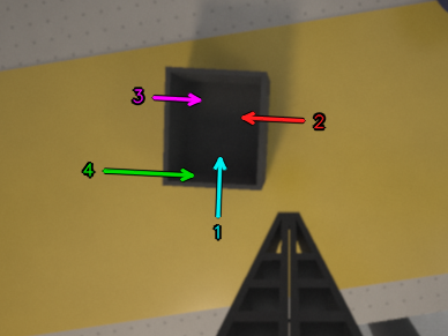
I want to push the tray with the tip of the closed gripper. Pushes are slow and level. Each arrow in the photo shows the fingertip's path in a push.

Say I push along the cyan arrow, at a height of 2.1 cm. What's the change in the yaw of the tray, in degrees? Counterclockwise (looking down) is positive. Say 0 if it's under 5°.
0
